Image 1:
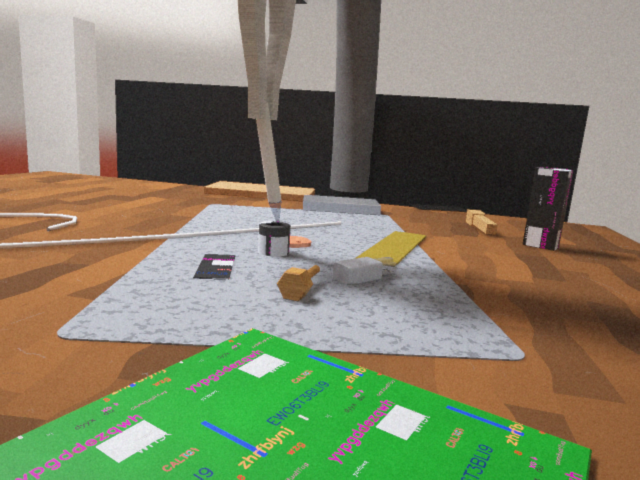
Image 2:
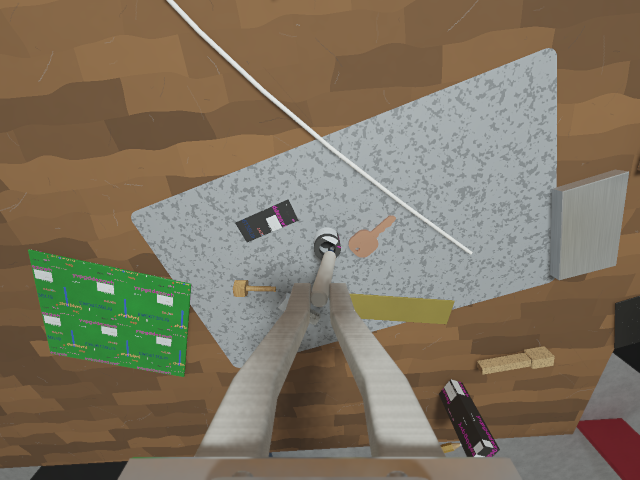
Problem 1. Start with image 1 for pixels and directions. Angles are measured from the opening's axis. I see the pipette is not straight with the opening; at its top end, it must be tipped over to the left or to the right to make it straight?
It must be tipped to the right.
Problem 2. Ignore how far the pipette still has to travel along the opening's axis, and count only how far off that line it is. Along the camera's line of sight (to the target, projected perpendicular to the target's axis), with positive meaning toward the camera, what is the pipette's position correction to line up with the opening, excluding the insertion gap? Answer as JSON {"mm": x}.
{"mm": 2.7}
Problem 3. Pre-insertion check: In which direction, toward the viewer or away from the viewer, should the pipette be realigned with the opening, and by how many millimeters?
Toward the viewer, 2.7 mm
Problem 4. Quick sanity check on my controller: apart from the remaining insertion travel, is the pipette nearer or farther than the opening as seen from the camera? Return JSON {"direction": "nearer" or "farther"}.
{"direction": "farther"}
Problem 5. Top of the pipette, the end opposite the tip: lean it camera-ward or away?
Away
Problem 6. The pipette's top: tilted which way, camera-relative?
Toward the camera.
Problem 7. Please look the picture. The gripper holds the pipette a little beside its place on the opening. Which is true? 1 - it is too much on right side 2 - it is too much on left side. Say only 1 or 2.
1
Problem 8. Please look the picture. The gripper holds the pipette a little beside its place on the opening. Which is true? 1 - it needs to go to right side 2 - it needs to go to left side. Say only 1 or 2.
2
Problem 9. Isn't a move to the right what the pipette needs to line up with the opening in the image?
No
